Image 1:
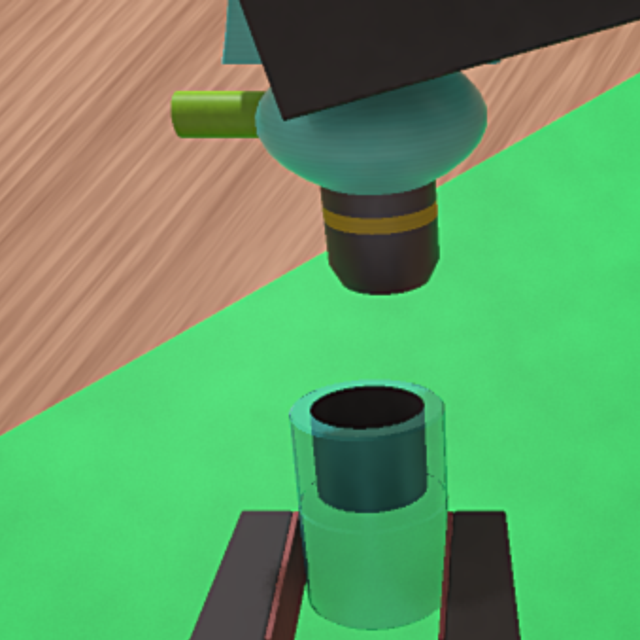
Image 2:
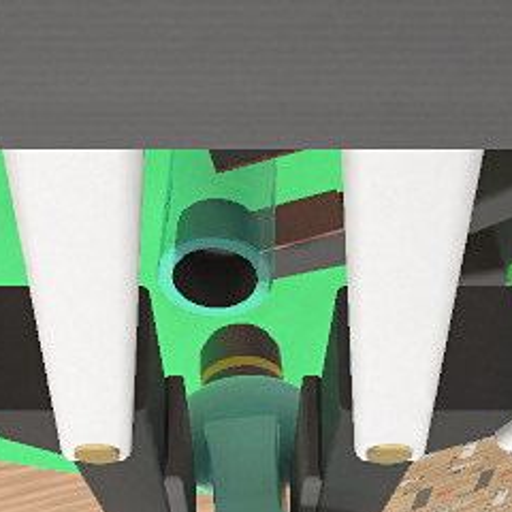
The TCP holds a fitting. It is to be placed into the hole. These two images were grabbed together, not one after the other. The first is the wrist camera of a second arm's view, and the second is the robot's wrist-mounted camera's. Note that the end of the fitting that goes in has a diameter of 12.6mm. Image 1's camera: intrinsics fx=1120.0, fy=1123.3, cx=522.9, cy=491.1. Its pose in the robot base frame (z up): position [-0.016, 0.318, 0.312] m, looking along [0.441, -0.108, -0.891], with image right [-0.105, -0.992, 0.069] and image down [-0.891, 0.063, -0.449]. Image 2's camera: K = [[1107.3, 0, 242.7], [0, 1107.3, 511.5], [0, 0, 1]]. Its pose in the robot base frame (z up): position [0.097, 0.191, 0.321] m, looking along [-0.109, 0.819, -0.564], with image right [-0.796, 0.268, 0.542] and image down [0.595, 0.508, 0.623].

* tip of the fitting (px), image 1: (385,277)
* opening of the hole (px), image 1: (367,406)
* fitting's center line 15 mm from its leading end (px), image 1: (375,144)
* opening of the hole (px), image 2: (214,279)
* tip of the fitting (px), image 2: (239,345)
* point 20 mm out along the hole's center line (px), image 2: (208,373)
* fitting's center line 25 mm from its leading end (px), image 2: (249,480)
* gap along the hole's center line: 18.1 mm
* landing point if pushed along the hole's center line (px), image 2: (243,259)
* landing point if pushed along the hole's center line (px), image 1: (394,423)
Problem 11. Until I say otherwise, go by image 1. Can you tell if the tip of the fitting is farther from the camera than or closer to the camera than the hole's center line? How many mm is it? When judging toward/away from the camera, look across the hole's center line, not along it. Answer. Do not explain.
closer, 5.9 mm
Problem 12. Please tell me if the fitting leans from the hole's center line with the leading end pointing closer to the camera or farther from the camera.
farther
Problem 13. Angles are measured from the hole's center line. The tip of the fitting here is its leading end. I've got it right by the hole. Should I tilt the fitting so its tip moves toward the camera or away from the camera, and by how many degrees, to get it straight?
Tip toward the camera, 5.7°
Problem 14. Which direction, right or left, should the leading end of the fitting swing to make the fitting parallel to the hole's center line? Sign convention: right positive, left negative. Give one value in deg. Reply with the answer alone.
-1.4
